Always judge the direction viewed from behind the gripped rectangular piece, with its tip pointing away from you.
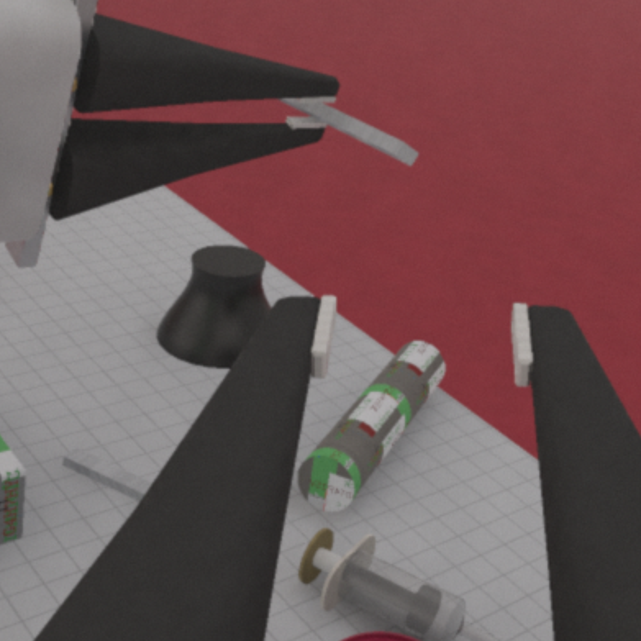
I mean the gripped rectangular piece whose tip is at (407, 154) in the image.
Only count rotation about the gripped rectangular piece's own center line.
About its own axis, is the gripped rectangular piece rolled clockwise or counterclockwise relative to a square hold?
counterclockwise
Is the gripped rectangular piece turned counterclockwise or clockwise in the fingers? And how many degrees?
30 degrees counterclockwise
